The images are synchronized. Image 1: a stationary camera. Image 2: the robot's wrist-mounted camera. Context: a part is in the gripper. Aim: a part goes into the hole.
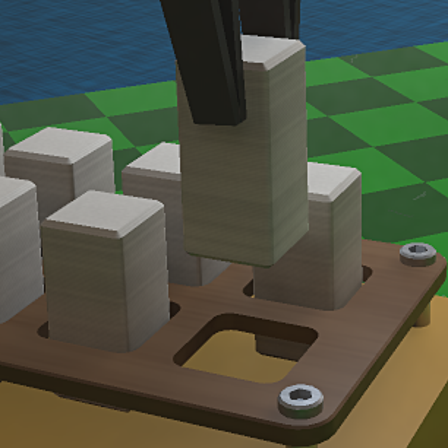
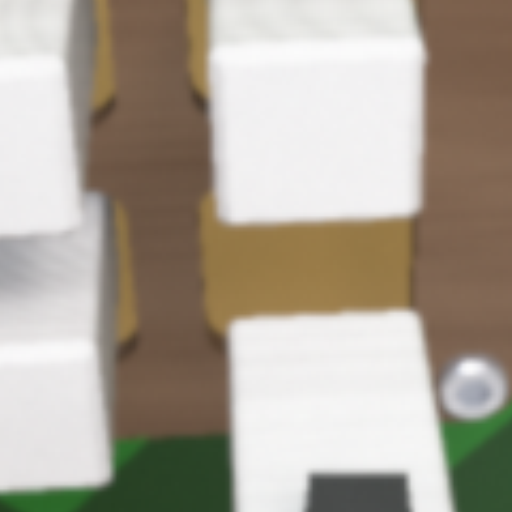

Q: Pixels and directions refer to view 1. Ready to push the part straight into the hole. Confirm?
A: Yes. It's lined up and straight, so push it straight in.
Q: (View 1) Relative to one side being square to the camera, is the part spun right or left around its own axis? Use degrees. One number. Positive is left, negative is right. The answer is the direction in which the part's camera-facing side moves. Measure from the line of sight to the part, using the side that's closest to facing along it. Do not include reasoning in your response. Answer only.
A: 26
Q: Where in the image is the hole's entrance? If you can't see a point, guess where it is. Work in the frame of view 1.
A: (246, 346)
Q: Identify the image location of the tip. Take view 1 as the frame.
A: (247, 245)
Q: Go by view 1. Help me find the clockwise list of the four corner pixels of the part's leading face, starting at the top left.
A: (190, 255), (228, 223), (303, 235), (268, 268)
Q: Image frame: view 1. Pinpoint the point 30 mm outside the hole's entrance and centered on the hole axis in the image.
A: (240, 176)
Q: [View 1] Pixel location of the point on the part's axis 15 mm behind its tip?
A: (244, 158)
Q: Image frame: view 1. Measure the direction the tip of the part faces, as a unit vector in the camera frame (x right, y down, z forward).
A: [0.02, 0.96, 0.27]
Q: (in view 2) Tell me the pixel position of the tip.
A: (324, 383)
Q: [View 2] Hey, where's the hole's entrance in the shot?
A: (308, 270)
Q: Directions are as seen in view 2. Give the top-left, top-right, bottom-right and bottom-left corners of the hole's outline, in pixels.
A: (196, 186), (416, 176), (412, 349), (208, 359)
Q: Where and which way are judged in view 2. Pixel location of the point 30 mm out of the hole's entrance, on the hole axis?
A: (330, 487)
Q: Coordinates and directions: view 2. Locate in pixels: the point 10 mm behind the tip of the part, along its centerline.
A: (332, 461)
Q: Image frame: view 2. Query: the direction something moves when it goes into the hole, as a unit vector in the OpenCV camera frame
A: [-0.08, -0.70, 0.71]
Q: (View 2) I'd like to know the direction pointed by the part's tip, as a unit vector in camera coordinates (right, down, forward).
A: [-0.08, -0.70, 0.71]
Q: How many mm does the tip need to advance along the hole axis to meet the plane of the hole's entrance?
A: 17.8 mm
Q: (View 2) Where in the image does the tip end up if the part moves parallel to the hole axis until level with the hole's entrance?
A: (312, 262)
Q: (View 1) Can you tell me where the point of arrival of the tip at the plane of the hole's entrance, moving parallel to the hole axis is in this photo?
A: (250, 344)
